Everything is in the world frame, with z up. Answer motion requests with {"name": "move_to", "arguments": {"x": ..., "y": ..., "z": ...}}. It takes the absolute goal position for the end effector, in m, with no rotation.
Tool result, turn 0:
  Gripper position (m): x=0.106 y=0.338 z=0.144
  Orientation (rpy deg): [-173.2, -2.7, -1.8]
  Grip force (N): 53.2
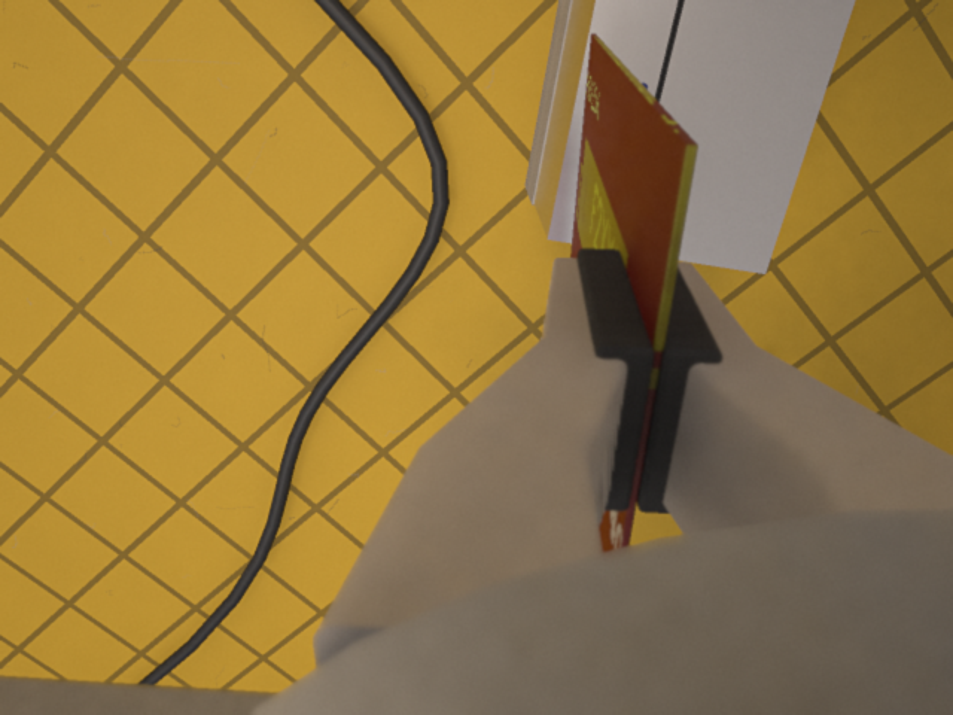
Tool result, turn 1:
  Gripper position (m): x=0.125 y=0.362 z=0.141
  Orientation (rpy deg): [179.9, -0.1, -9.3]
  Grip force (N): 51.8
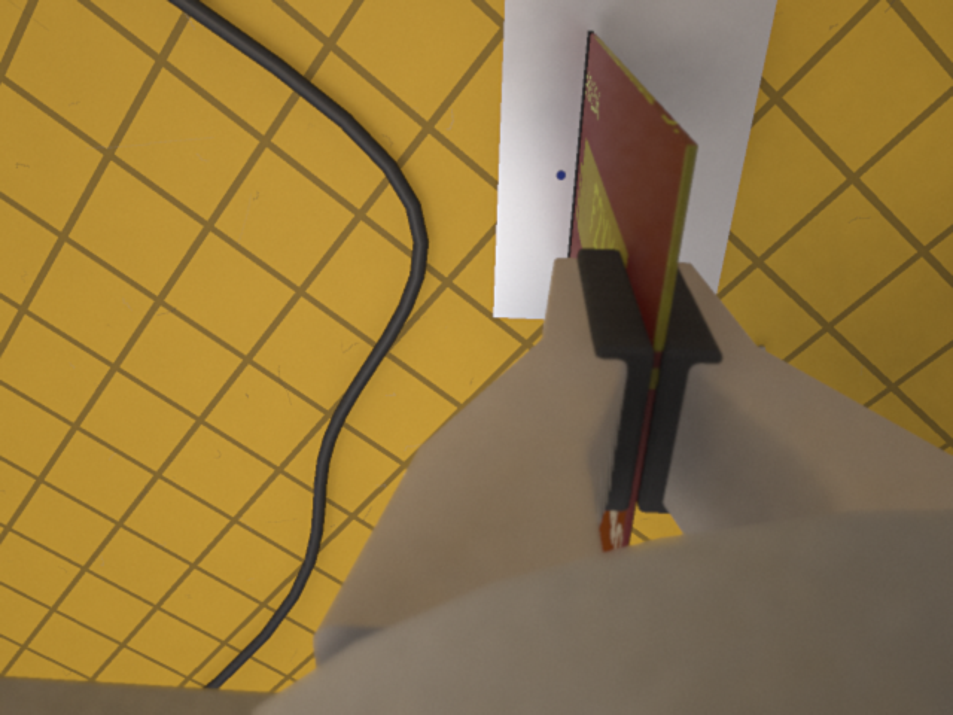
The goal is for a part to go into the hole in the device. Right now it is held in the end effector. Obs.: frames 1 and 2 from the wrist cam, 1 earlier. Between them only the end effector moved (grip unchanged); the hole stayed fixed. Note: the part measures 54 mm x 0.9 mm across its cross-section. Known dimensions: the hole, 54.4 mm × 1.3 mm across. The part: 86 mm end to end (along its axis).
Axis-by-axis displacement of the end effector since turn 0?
x=0.019 y=0.024 z=-0.003

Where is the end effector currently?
x=0.125 y=0.362 z=0.141

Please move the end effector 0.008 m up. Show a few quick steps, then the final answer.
Now at x=0.125 y=0.362 z=0.141
Move by x=0.000 y=0.000 z=0.008
x: 0.125 + 0.000 = 0.125
y: 0.362 + 0.000 = 0.362
z: 0.141 + 0.008 = 0.149
Final answer: {"name": "move_to", "arguments": {"x": 0.125, "y": 0.362, "z": 0.149}}
